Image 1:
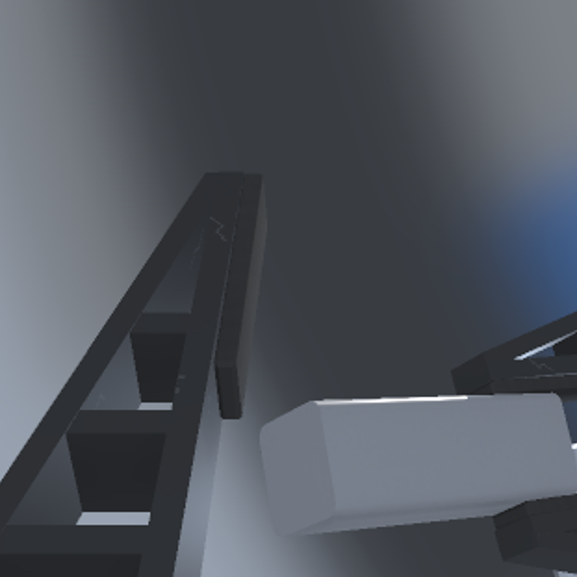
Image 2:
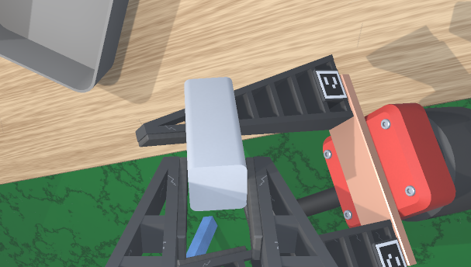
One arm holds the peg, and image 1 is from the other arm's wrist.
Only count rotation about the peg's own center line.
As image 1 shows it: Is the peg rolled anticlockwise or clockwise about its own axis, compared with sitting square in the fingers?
Clockwise

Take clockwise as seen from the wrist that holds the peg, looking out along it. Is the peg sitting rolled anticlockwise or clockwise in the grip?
Anticlockwise
